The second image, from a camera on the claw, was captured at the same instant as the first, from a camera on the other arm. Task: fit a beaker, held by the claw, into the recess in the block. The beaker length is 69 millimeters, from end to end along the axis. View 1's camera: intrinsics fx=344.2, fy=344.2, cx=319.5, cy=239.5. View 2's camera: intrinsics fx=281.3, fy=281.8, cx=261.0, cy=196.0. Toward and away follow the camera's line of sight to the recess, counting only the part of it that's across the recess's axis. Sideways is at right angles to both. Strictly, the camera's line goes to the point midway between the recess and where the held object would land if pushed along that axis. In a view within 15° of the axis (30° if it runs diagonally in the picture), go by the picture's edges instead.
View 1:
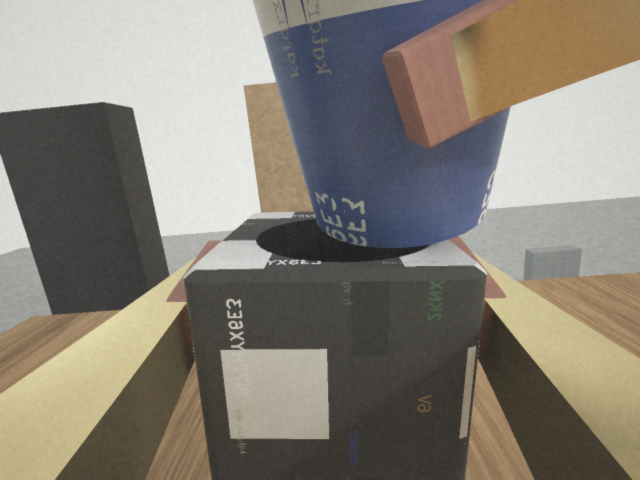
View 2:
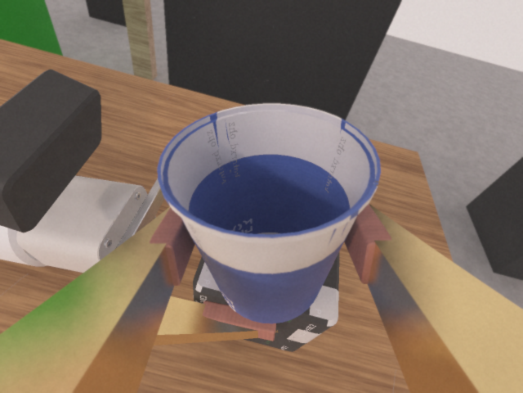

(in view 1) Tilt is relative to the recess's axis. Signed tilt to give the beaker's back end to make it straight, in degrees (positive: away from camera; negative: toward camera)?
+14°
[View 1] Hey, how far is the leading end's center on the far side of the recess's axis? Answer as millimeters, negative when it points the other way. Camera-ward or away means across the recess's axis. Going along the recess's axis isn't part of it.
5
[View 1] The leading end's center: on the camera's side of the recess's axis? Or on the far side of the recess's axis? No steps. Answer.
Far side
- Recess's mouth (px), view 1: [343, 234]
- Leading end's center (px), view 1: [396, 206]
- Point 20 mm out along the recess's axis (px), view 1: [342, 165]
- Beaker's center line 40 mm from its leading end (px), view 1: [390, 56]
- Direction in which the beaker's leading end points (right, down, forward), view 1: [0.14, 0.87, 0.47]
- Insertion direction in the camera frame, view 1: [0.03, 0.97, 0.26]
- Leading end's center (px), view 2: [269, 271]
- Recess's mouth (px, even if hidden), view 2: [266, 248]
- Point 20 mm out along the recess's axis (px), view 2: [274, 229]
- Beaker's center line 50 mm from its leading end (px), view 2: [268, 196]
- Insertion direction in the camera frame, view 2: [-0.17, 0.60, 0.78]
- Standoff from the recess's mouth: 7 mm
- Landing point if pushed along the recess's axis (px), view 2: [266, 277]
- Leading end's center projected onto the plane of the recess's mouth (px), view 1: [395, 230]
